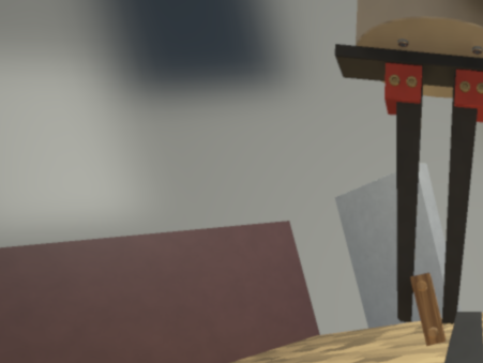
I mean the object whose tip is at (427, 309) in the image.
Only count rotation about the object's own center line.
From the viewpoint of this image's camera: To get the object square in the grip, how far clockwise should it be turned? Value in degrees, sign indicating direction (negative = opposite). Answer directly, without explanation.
16.2
